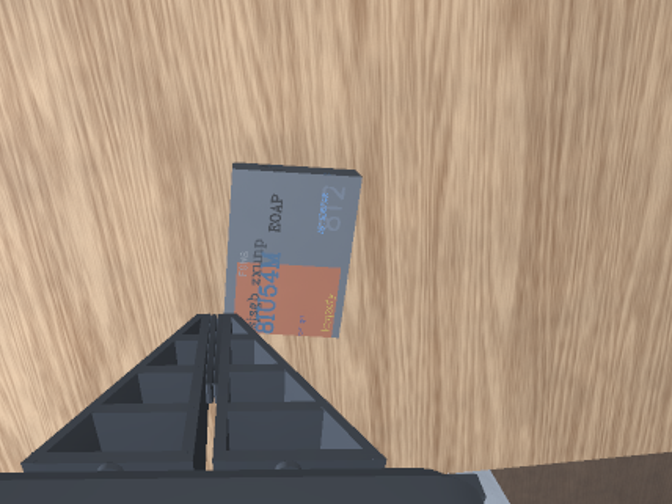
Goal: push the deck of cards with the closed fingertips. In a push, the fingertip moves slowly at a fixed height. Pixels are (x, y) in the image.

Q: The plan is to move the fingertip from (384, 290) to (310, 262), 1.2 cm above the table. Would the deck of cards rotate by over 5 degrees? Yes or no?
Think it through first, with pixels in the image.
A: In the image, it goes mostly left.
The center of mass is at (287, 252).
The push's line passes through the center of mass.
Pushing left, through the center of mass, slides it with almost no turn.
Answer: No
